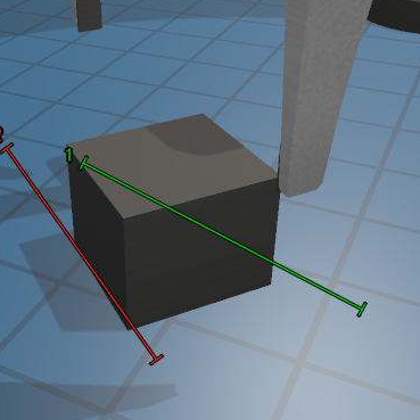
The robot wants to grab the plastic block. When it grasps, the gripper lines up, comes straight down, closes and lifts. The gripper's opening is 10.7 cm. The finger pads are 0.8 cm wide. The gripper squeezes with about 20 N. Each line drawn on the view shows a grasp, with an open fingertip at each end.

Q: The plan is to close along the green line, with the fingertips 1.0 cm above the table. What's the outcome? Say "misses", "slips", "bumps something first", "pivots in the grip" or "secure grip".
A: secure grip
